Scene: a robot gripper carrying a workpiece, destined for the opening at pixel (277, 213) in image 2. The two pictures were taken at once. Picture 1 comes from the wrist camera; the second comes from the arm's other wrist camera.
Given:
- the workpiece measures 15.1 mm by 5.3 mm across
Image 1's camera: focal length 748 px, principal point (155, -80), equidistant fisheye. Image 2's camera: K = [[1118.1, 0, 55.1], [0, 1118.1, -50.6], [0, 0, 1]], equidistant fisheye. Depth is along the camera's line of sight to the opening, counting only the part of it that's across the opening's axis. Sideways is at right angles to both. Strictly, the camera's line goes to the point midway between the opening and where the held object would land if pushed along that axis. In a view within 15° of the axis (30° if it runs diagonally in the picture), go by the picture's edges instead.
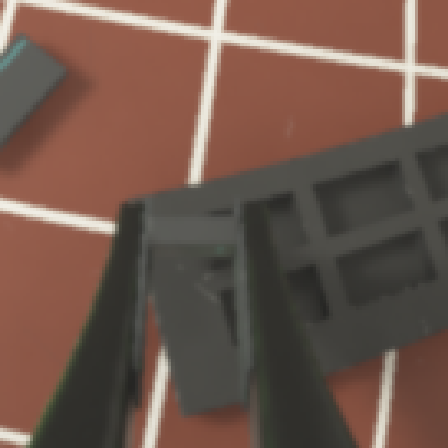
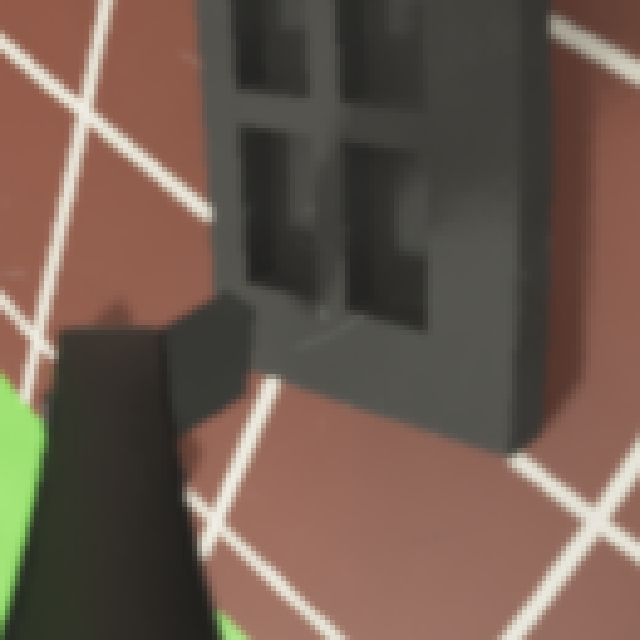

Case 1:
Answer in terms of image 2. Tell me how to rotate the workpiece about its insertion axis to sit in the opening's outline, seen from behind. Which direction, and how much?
Counterclockwise, 15 degrees

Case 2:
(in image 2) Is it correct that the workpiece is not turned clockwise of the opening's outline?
No

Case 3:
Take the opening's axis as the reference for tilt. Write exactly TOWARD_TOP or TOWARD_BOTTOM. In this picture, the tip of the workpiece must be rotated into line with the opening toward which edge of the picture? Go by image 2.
TOWARD_BOTTOM

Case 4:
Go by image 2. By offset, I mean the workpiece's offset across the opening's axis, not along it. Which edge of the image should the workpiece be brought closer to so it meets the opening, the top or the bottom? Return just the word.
top

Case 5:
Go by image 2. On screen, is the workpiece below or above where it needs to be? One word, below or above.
below

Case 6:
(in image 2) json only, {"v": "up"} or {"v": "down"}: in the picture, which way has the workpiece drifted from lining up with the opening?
{"v": "down"}
